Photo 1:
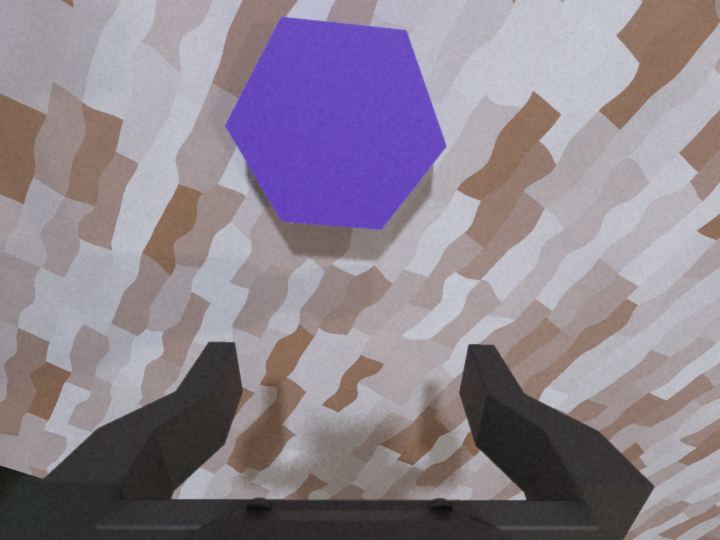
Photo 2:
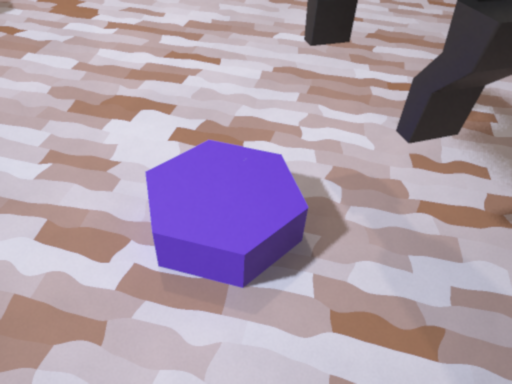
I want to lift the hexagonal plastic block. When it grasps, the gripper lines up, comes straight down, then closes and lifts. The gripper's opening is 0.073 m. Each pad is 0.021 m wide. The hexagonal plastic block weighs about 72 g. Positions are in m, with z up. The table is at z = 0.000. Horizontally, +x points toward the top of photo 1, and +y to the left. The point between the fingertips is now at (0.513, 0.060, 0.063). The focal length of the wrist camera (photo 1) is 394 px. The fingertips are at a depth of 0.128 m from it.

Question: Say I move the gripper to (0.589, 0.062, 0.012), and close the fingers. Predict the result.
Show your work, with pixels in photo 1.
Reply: Open fingertips: (239, 96) and (450, 101)
Their height above the table: 0.012 m
Way in: a finger hits the hexagonal plastic block at (236, 132).
Answer: A finger hits the hexagonal plastic block on the way in.

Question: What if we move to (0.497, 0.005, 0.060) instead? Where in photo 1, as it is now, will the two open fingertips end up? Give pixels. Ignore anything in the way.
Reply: (405, 395) and (611, 397)

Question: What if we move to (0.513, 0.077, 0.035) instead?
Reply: (214, 317) and (402, 319)

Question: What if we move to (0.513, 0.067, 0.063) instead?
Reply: (216, 368) and (441, 370)

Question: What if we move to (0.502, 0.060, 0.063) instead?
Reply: (243, 392) and (459, 394)

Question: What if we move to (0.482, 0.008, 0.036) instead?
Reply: (389, 377) and (560, 379)

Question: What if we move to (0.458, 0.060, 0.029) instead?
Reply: (275, 406) and (431, 407)

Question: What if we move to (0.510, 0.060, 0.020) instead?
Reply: (266, 303) and (438, 305)
